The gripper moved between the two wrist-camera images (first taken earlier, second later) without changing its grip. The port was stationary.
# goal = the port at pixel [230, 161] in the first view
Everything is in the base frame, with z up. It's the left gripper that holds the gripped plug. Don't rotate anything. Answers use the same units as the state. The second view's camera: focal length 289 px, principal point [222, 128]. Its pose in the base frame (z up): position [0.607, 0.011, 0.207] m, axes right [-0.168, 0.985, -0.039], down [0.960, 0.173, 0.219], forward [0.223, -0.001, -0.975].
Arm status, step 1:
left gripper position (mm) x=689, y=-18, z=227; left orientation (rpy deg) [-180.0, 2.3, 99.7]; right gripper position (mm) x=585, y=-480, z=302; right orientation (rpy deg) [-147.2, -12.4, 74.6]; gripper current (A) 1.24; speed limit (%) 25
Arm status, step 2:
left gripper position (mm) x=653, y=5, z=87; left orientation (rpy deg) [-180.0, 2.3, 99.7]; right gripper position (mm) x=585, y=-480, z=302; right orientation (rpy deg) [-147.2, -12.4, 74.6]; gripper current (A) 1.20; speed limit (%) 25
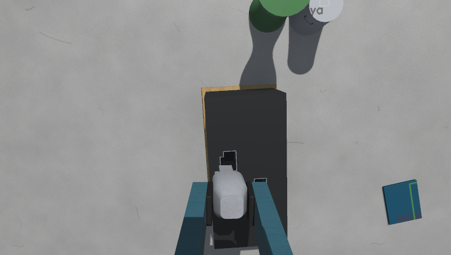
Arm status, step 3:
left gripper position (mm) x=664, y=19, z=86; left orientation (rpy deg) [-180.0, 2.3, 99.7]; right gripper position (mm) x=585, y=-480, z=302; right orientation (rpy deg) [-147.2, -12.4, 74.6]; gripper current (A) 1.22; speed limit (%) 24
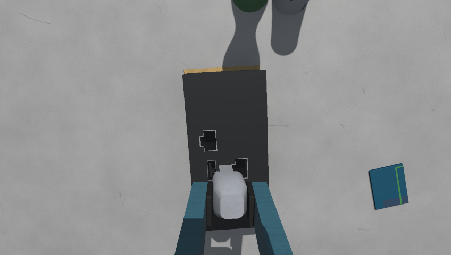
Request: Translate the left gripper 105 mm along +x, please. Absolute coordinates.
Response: x=769, y=19, z=86

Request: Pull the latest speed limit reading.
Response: 24%
